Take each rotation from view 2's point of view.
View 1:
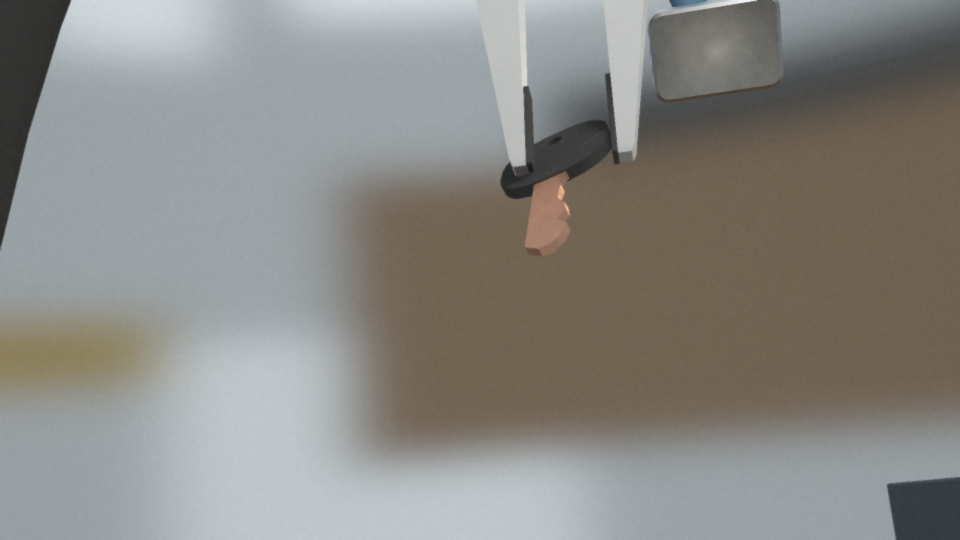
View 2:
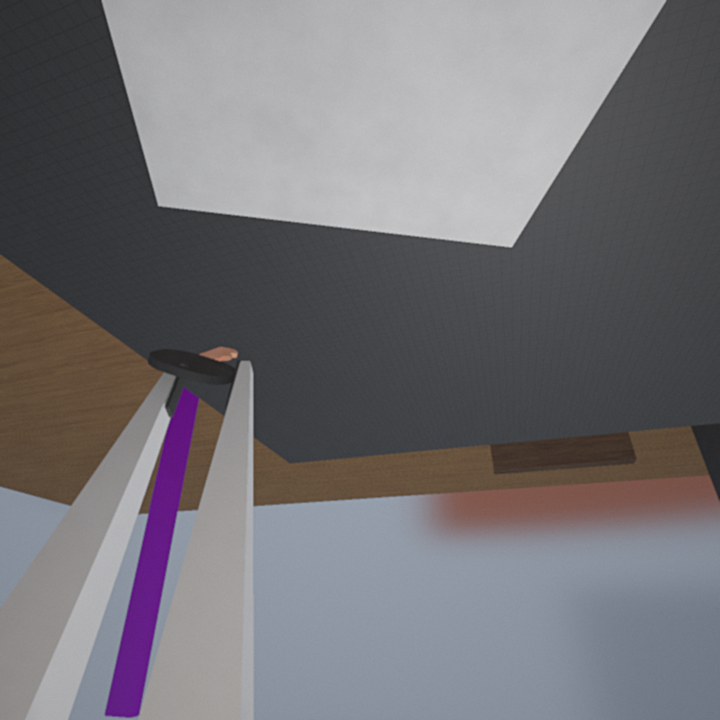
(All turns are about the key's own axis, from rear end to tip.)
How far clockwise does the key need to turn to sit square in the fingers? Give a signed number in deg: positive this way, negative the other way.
-17
